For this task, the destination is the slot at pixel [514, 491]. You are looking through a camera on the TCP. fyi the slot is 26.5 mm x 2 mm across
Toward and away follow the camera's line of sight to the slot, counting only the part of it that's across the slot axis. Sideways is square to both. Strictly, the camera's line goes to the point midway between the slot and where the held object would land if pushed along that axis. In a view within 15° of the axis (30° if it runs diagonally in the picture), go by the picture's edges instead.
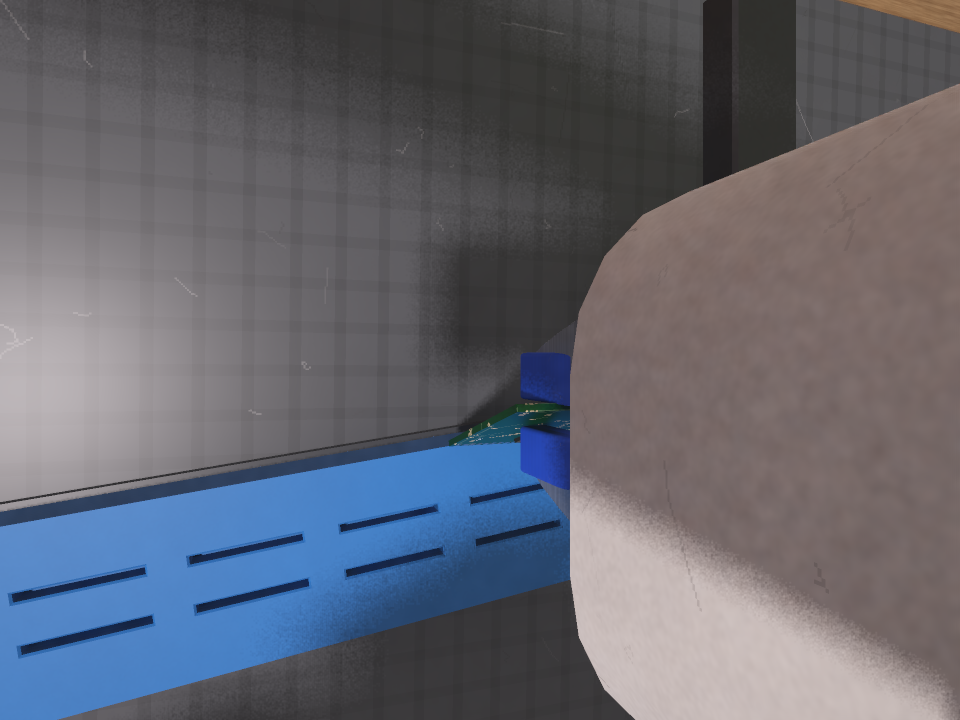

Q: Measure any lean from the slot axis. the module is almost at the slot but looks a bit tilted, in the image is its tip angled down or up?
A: its tip is angled down.
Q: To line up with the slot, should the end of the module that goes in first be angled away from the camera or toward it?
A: toward
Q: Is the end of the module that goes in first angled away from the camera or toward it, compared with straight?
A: away
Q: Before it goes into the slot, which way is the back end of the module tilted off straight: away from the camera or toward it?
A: The back end is tilted 8° toward the camera.
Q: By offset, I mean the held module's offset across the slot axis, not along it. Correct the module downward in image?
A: Yes
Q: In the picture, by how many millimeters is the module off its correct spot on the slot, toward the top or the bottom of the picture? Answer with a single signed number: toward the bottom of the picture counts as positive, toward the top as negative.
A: -10 mm
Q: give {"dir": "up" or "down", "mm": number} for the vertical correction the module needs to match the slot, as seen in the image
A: {"dir": "down", "mm": 10}
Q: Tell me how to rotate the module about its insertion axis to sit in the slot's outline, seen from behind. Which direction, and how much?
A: Counterclockwise, 7 degrees
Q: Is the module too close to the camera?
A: Yes.
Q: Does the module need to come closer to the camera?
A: No.
